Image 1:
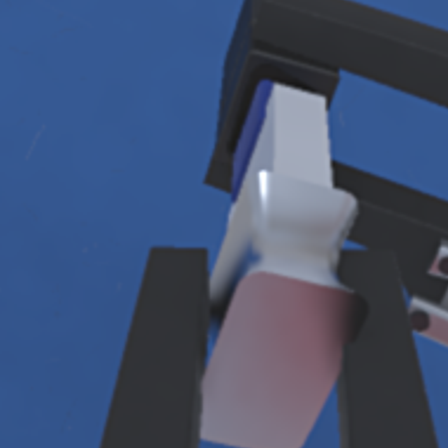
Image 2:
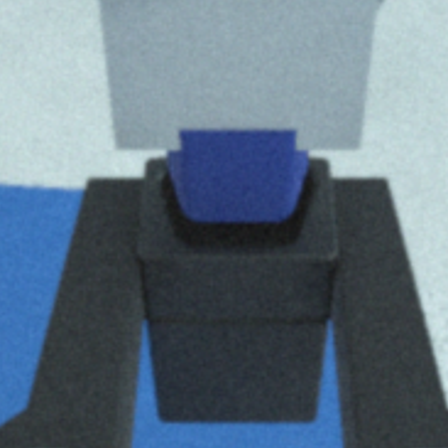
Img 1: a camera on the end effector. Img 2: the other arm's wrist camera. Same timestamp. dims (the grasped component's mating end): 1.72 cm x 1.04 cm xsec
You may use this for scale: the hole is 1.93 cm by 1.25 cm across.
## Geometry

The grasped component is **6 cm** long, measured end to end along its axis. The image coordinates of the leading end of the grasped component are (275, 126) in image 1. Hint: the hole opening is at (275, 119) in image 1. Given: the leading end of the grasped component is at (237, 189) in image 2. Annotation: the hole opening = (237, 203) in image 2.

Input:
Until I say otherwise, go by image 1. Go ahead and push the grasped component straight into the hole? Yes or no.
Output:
Yes. It's lined up and straight, so push it straight in.
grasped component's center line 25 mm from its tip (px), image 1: (274, 209)
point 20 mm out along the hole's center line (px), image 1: (275, 182)
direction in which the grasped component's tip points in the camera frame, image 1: [0.00, -0.58, 0.81]
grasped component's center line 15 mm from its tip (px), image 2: (237, 94)
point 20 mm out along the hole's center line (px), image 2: (237, 76)
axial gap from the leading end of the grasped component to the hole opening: 2.4 mm
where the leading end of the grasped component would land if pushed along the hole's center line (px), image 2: (237, 203)
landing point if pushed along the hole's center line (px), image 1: (275, 119)
